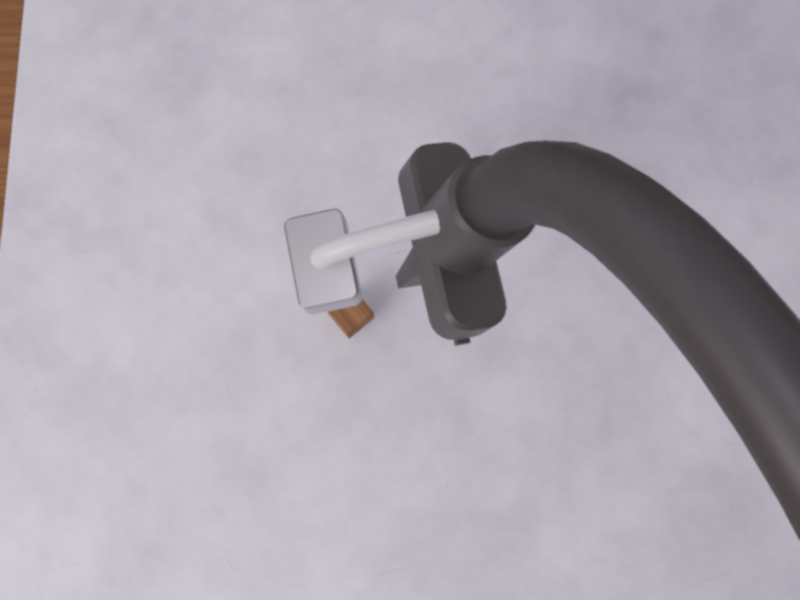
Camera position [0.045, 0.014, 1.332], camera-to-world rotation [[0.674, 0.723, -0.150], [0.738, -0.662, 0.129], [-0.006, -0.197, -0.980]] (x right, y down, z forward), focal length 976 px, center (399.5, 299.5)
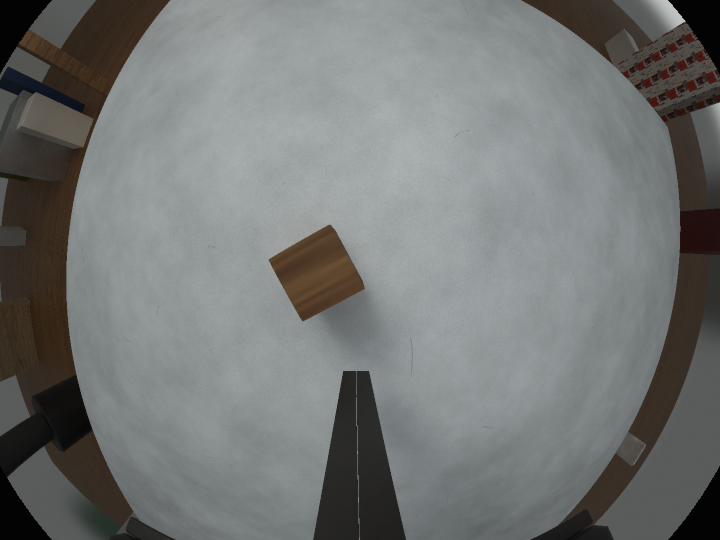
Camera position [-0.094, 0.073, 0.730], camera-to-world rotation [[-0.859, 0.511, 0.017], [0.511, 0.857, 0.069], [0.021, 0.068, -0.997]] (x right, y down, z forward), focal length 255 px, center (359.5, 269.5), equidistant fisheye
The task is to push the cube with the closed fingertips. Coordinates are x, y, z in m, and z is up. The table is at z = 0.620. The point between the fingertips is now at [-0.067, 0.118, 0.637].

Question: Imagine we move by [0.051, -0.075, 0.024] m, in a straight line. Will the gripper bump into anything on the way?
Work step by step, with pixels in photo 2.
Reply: Path of the gripper's tip: [356, 384] to [134, 295]
Height above the table: 0.017 m to 0.041 m
Nothing is in the way.
Answer: No
